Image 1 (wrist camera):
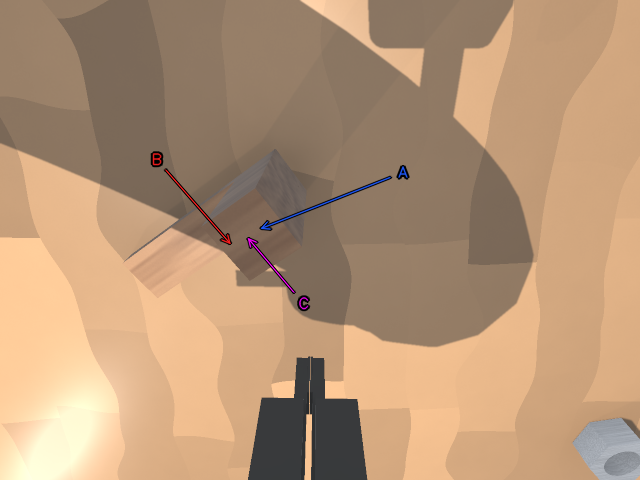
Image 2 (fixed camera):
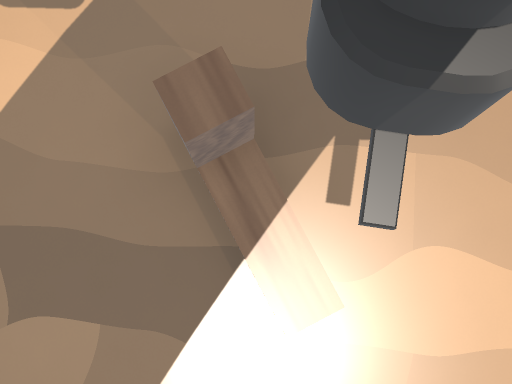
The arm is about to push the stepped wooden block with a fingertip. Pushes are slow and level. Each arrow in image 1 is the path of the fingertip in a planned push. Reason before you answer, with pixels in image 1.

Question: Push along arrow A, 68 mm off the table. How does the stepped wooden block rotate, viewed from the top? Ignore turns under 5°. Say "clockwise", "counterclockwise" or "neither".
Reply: Center of mass: (238, 218)
Path: (390, 177) to (261, 228)
Looking along the push, its line passes 4 mm right of the center of mass.
That leaves almost no lever to turn it.
Answer: neither
